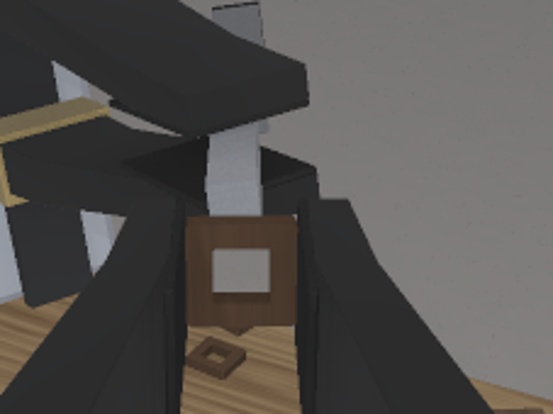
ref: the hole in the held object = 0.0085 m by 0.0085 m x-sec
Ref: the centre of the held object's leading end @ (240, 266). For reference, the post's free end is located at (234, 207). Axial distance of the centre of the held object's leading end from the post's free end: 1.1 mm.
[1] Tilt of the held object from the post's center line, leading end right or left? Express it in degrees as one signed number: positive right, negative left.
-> -2
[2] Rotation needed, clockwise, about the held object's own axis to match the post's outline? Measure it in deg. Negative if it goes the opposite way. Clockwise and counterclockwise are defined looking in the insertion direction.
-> -7
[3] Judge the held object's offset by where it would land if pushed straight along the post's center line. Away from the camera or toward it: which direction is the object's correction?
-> Toward the camera.
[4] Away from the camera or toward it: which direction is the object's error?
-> Away from the camera.
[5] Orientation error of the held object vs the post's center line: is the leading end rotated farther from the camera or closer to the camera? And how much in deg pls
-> 0°
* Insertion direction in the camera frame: [0.03, -0.40, 0.92]
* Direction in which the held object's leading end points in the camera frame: [0.00, -0.40, 0.92]
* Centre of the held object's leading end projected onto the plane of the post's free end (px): (240, 263)
